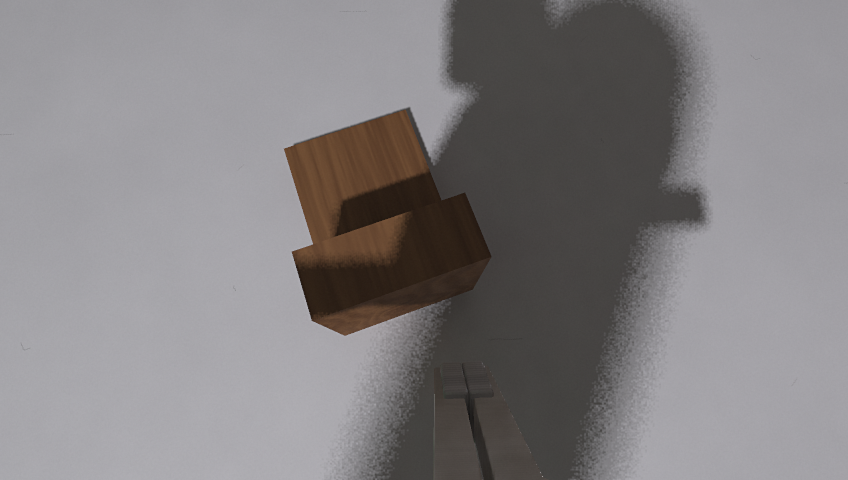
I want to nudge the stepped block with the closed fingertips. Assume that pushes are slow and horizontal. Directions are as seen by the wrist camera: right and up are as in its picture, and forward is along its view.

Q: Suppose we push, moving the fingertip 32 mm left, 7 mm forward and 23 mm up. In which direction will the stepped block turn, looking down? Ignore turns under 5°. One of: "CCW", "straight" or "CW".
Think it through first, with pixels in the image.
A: The push goes from (462, 384) to (348, 298).
In the image, it goes mostly left.
The center of mass is at (386, 244). Projected to the push's height, it's at (381, 226).
The push's line passes below the center of mass.
Pushing left, below the center of mass, turns it clockwise.
Answer: CW
